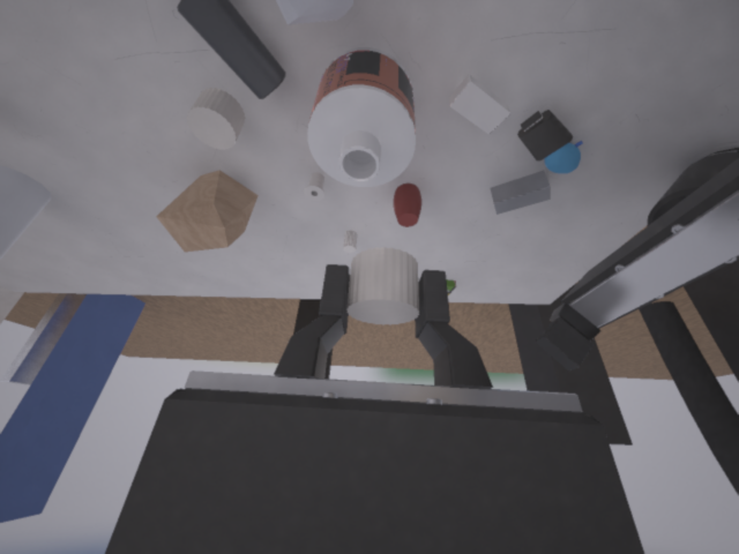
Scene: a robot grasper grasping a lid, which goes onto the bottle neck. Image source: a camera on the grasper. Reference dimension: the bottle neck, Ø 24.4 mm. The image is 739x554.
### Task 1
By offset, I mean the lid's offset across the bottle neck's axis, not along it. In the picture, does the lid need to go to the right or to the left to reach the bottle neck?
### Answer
It needs to go to the left.
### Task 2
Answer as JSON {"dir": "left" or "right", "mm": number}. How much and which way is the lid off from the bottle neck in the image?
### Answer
{"dir": "right", "mm": 16.4}
